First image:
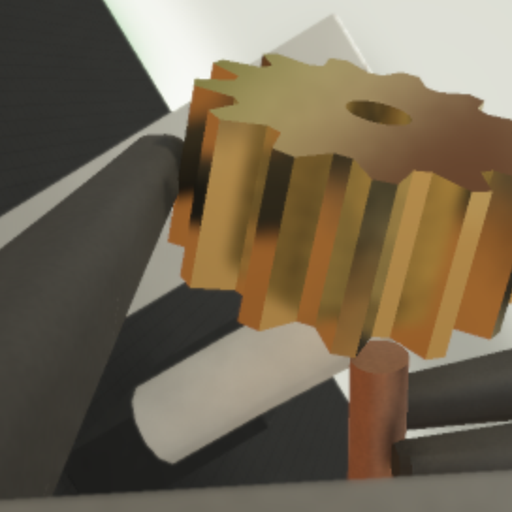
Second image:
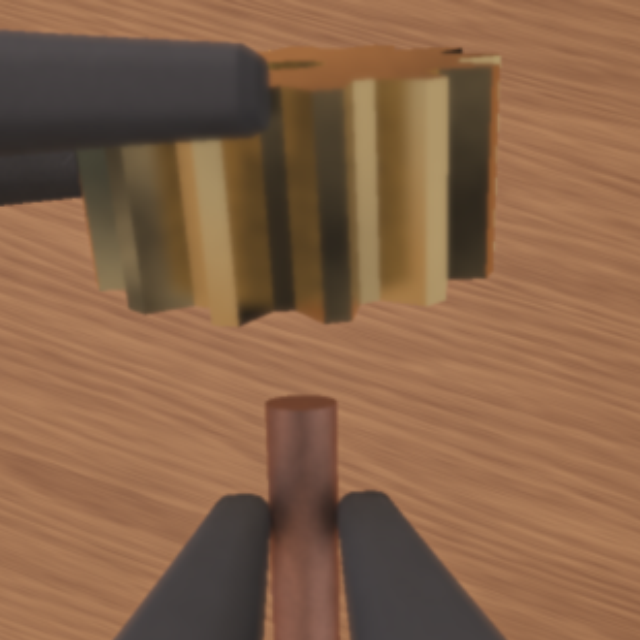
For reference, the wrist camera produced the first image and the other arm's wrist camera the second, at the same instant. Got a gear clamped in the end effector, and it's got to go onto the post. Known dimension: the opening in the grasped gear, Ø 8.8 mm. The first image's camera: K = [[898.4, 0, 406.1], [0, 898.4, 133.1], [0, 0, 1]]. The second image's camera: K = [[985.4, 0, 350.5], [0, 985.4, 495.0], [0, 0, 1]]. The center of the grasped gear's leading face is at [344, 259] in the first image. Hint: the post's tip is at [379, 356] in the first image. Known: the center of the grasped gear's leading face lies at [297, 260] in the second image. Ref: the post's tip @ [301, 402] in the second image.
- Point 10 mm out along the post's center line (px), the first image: [381, 294]
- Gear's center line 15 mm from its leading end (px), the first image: [368, 158]
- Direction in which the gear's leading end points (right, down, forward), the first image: [-0.23, 0.92, 0.31]
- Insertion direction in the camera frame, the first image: [-0.04, 0.94, 0.33]
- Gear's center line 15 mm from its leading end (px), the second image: [288, 127]
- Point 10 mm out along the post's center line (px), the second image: [299, 317]
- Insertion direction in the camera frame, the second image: [0.01, 0.95, 0.31]
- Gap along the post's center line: 1.6 cm
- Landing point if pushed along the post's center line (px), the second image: [300, 393]
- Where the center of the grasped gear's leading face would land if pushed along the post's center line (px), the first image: [342, 360]
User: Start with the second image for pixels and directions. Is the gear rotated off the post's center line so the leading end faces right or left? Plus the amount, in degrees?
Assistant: 2.3° right
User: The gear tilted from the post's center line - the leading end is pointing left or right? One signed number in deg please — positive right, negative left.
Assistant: +2.3
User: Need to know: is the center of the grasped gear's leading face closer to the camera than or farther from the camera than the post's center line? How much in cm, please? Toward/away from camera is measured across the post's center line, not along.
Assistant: 0.5 cm farther
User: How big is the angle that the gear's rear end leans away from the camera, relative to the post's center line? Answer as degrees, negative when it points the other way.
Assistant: -10.9
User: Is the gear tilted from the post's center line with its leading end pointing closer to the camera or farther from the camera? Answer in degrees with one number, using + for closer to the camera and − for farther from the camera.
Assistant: -10.9
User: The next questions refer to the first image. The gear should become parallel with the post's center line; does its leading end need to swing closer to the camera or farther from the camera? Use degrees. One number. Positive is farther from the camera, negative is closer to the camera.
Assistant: +0.2
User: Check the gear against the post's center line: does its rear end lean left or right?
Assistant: Right
